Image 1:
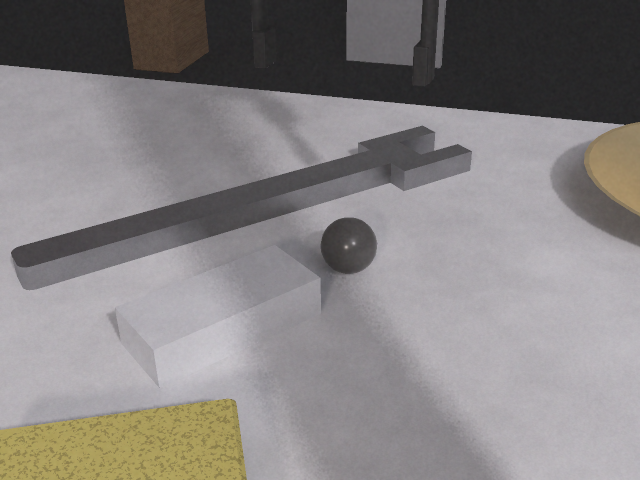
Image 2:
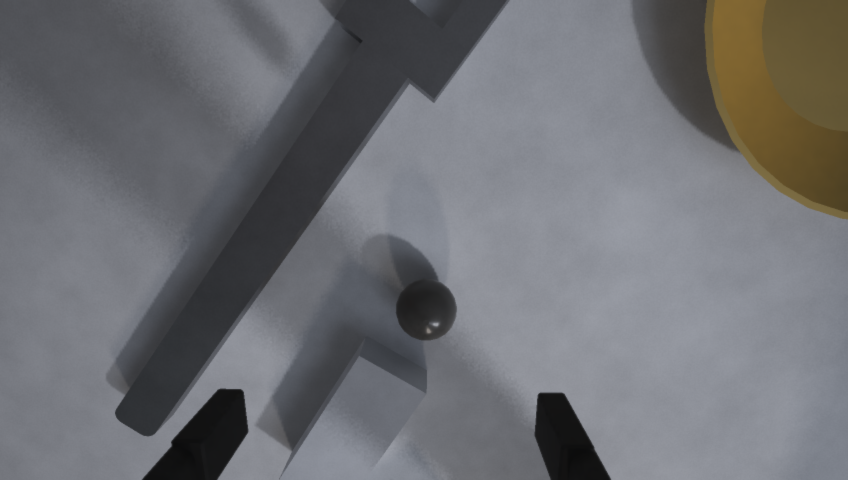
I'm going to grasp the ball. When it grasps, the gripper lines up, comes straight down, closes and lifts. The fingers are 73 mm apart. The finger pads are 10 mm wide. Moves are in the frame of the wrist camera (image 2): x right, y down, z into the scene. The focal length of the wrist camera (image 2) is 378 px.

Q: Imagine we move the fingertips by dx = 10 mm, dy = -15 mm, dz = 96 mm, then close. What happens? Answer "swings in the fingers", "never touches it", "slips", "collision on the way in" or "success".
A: success
